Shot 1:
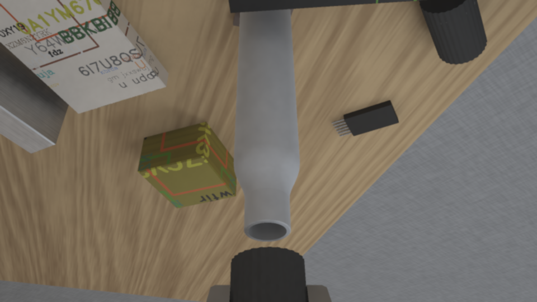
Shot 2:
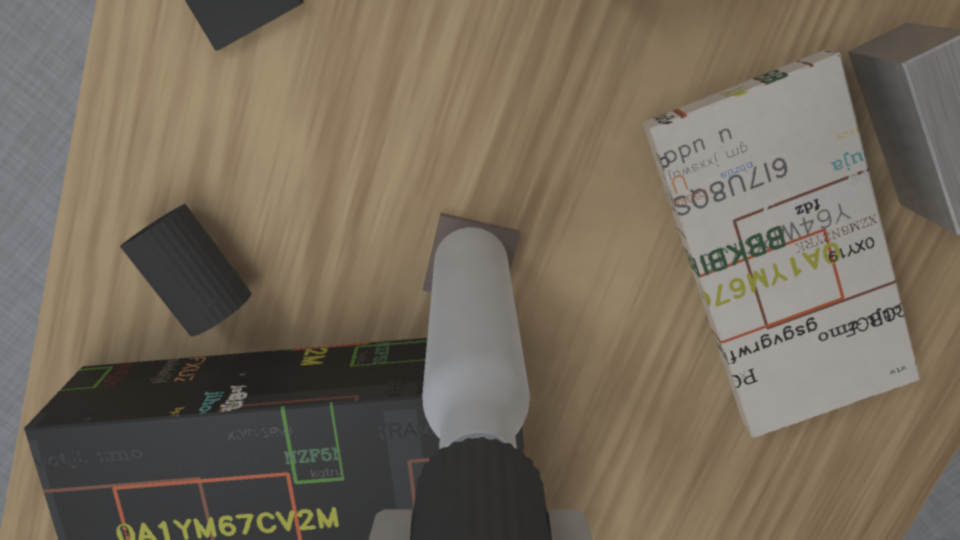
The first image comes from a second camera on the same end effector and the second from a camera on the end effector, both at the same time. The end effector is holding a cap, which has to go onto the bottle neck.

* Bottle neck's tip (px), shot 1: (267, 231)
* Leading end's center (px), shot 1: (267, 262)
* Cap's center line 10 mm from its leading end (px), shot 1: (268, 298)
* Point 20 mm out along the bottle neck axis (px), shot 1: (268, 301)
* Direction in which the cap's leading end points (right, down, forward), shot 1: [-0.02, -0.80, 0.60]
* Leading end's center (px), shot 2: (479, 492)
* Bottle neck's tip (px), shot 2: (478, 466)
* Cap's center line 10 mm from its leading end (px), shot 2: (480, 533)
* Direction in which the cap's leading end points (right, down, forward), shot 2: [-0.01, -0.34, 0.94]
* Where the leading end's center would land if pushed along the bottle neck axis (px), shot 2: (478, 461)
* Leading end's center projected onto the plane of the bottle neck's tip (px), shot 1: (267, 233)
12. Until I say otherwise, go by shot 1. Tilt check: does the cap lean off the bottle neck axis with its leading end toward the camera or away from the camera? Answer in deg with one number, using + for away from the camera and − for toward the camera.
0
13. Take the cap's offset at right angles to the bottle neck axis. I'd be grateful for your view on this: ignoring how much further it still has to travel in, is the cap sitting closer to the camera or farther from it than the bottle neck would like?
farther
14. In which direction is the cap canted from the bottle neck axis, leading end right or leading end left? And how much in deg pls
Left, 1 degree
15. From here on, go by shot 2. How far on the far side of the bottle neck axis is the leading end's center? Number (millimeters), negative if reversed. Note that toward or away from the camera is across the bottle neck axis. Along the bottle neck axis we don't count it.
-0.9
